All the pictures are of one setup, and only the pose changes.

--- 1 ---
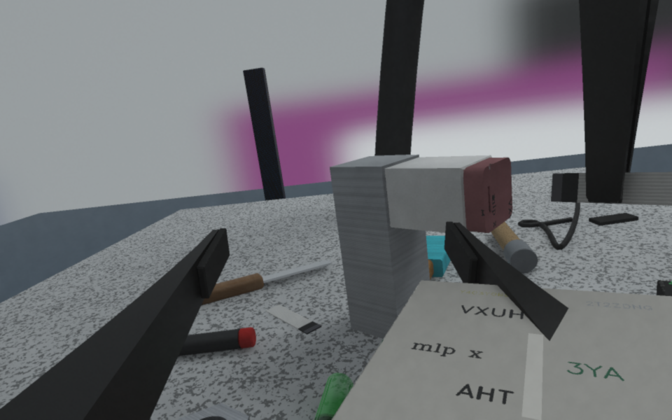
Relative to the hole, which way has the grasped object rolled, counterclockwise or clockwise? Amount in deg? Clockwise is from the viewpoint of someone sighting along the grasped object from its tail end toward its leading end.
17° clockwise

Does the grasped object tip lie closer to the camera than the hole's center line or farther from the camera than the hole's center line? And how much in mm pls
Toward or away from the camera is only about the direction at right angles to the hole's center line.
1.9 mm closer

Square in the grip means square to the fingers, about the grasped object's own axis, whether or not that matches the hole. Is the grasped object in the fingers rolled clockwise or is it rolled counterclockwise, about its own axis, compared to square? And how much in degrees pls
0°

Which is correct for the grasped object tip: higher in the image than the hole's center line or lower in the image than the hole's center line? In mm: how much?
6.4 mm higher

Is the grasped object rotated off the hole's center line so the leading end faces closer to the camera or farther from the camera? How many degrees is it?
3° farther

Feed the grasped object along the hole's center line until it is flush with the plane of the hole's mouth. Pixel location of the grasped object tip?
[488, 186]

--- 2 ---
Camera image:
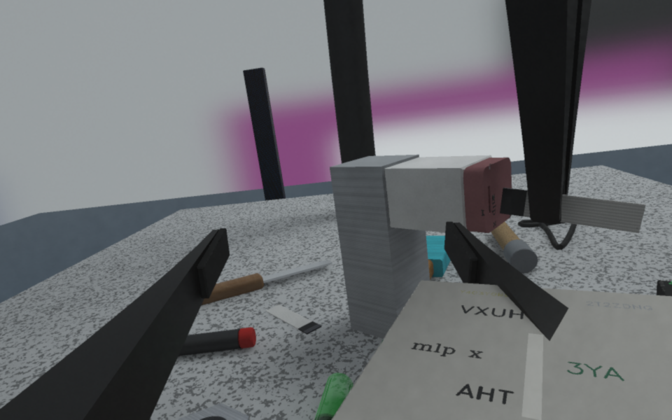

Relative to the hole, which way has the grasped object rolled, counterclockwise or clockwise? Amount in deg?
0°

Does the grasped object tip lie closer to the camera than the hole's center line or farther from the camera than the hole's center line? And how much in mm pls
3.8 mm closer

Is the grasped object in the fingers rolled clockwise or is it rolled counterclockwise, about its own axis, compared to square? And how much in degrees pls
1° clockwise

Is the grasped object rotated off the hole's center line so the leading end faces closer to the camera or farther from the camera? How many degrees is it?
15° closer

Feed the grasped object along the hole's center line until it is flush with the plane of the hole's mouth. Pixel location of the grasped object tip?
[486, 199]

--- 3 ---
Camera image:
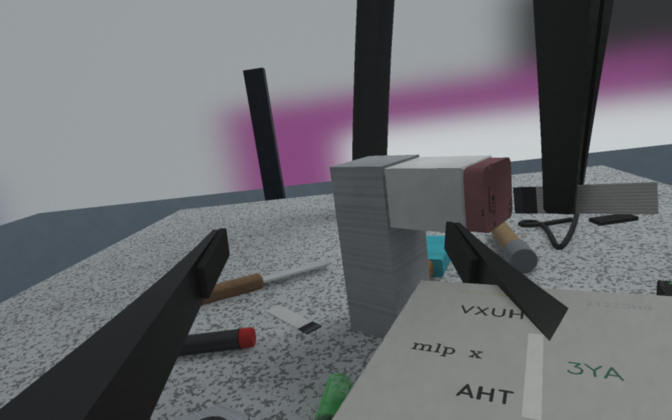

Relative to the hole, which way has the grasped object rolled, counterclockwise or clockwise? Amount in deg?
5° clockwise

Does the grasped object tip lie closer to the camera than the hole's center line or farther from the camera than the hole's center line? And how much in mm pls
2.2 mm farther

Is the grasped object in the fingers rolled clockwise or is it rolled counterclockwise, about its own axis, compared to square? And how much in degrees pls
8° counterclockwise

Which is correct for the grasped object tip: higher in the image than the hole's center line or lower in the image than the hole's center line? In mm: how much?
0.2 mm higher

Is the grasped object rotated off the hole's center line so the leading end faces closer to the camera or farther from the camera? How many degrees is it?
4° farther

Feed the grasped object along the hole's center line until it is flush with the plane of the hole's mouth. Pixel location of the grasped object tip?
[491, 199]

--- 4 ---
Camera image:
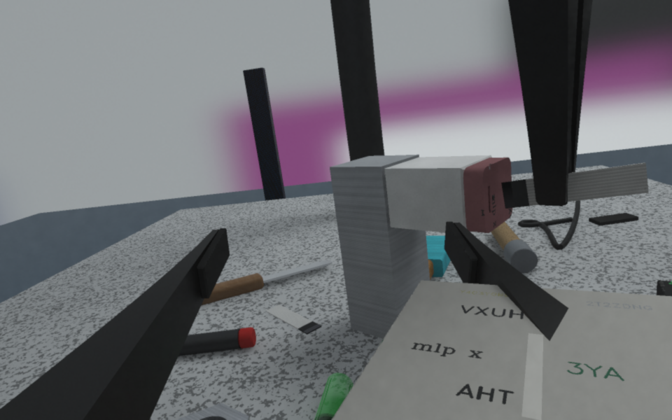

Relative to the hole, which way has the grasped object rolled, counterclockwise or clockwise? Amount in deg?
0°

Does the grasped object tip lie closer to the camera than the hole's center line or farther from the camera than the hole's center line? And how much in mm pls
4.5 mm closer

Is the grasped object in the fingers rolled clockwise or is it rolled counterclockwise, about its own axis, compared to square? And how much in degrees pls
1° counterclockwise

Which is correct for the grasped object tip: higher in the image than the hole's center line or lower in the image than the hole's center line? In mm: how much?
2.2 mm higher

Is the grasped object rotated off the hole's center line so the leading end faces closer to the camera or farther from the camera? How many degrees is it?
13° closer

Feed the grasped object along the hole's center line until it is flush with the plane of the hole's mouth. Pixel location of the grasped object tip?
[485, 194]

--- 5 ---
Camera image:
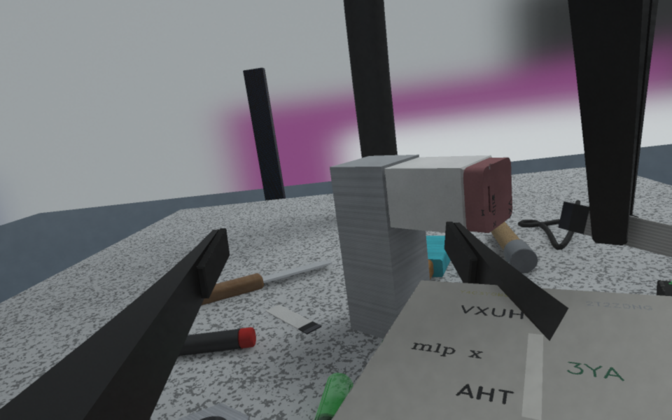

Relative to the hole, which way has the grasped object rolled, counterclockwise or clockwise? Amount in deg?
0°

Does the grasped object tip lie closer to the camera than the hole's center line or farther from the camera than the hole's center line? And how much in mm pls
2.5 mm farther

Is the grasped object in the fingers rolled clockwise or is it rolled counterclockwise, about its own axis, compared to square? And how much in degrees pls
0°

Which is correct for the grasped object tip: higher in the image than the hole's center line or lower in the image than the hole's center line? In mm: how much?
4.9 mm lower

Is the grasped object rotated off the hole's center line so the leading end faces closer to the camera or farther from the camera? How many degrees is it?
0°

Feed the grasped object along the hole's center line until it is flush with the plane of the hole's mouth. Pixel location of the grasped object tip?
[491, 210]

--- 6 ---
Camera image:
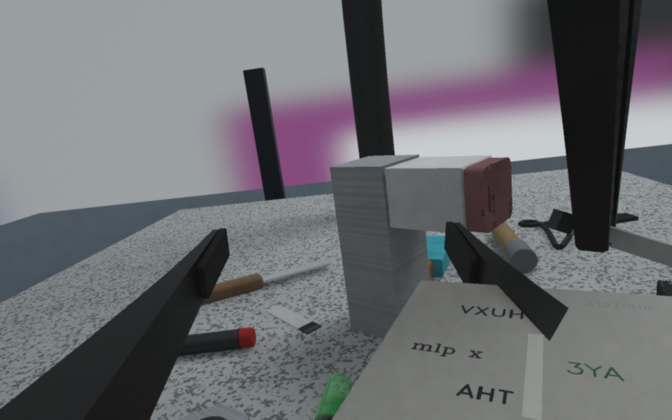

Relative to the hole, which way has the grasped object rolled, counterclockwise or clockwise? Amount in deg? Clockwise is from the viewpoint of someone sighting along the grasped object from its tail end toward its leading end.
30° counterclockwise

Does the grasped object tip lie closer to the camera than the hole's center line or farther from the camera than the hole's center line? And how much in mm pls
1.7 mm farther

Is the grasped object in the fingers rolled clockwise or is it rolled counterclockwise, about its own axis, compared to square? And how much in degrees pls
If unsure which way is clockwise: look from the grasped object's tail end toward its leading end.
28° counterclockwise

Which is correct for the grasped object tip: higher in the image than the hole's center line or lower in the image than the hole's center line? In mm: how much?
6.6 mm lower

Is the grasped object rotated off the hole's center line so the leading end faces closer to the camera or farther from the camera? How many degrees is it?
17° closer

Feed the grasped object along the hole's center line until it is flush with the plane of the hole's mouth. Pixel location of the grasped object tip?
[490, 213]
